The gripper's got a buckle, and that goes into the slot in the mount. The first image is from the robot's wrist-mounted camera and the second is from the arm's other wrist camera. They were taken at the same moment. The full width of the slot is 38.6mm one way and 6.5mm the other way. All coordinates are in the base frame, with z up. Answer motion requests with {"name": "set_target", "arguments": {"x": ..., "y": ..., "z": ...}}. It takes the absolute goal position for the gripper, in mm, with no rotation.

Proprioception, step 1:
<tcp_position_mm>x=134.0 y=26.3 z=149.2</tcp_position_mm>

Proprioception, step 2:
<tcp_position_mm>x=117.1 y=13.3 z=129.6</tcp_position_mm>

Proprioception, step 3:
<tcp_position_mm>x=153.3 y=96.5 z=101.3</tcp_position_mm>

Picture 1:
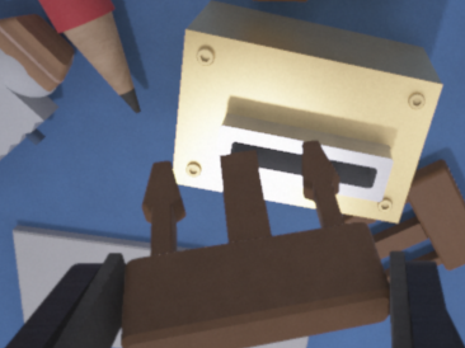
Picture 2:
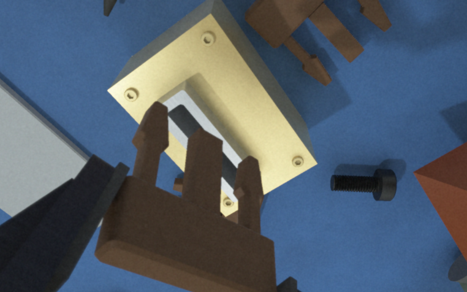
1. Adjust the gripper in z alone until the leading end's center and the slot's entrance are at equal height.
{"name": "set_target", "arguments": {"x": 153.3, "y": 96.5, "z": 74.2}}

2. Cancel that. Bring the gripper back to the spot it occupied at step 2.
{"name": "set_target", "arguments": {"x": 117.1, "y": 13.3, "z": 129.6}}
